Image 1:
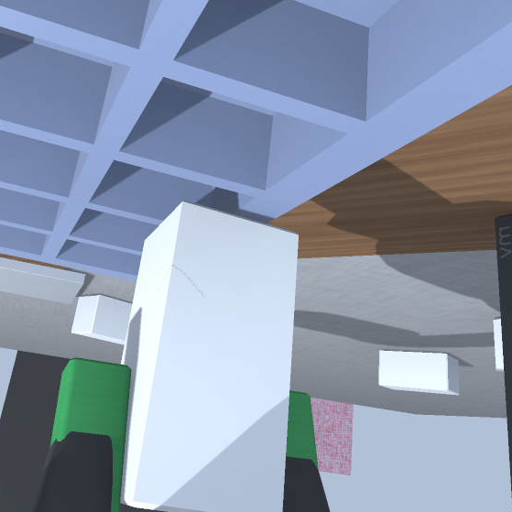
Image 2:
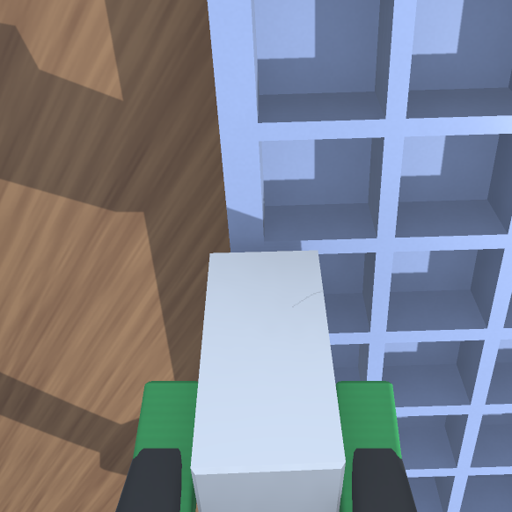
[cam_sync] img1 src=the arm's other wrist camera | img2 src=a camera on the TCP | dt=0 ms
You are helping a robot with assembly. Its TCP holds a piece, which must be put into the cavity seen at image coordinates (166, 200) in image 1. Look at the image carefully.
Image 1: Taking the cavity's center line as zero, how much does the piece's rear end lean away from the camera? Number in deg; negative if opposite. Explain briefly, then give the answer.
If it were straight, the piece would be seen about 73° from end-on
It's seen about 68° from end-on
Its rear end leans 73 - 68 = 5° toward the camera, so its tip points away from the camera
=> -5
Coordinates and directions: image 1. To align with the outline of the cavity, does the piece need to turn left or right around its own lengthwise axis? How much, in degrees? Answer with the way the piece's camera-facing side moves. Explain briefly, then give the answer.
Across its tip, its midline runs from (165, 220) to (267, 248)
Matched to the cavity, that would run from (165, 220) to (267, 247)
So it's rolled about 1° right
=> Left, 1°
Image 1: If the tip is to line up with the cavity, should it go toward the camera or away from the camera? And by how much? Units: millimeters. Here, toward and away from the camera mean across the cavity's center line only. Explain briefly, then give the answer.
Image 1: tip at (217, 234), cavity at (166, 200)
Image 2: tip at (264, 286), cavity at (320, 295)
Let g be the gap along the axis, d the offset away from image 1's camera, and s the offset to the right in image 1
s ≈ 9.8 mm
In image 1 it looks 4.5 mm out along the axis: 0.94 g + 0.33 d - 0.02 s = 4.5
In image 2 it looks -2.8 mm out along the axis: 0.68 g - 0.72 d + 0.14 s = -2.8
Solving: g = 2.2 mm, d = 7.9 mm
=> Toward, 7.9 mm
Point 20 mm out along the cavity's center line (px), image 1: (144, 321)
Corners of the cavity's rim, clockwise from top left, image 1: (113, 159), (255, 197), (206, 230), (88, 202)
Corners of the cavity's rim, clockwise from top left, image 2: (264, 255), (376, 252), (370, 332), (269, 335)
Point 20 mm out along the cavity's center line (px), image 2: (327, 371)
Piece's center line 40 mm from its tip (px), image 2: (269, 486)
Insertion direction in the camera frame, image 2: [-0.02, -0.51, 0.86]
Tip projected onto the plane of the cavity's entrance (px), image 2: (265, 279)
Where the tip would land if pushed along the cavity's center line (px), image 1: (219, 223)
